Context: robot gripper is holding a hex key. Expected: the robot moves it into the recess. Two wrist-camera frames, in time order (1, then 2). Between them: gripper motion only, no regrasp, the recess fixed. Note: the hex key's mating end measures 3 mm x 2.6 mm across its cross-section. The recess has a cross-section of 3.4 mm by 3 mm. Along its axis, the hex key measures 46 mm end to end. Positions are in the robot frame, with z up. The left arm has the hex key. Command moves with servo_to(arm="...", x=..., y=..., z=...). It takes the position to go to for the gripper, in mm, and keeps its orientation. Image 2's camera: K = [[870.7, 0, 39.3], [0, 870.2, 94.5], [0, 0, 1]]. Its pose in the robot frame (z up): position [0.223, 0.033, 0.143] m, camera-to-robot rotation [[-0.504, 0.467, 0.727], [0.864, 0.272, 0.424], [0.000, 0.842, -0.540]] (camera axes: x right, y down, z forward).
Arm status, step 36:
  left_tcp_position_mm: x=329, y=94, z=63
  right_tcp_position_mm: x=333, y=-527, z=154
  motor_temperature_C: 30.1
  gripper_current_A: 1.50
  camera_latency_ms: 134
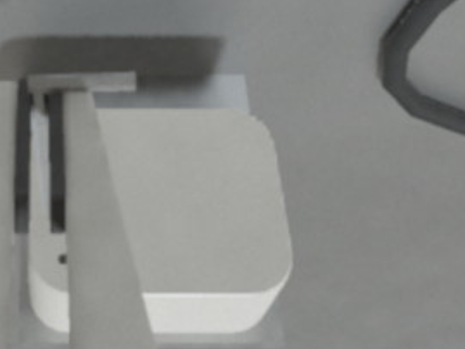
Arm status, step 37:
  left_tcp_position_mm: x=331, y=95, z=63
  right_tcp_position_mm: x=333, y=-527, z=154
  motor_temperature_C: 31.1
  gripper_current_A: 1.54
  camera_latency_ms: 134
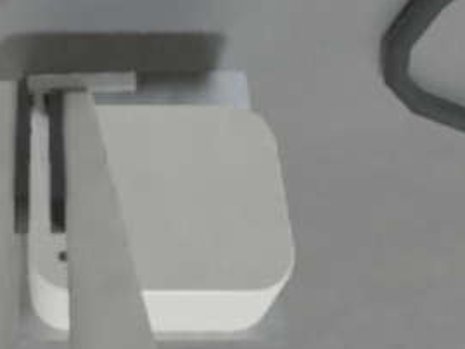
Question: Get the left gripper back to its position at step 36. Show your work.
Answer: Now at x=331, y=95, z=63
Move by x=-2, y=-1, z=0
x: 331 - 2 = 329
y: 95 - 1 = 94
z: 63 + 0 = 63
=> servo_to(arm="left", x=329, y=94, z=63)
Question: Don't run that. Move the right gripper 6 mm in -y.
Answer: servo_to(arm="right", x=333, y=-533, z=154)
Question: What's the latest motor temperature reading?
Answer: 31.1 C
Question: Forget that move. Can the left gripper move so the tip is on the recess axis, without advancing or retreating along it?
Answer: servo_to(arm="left", x=329, y=98, z=64)
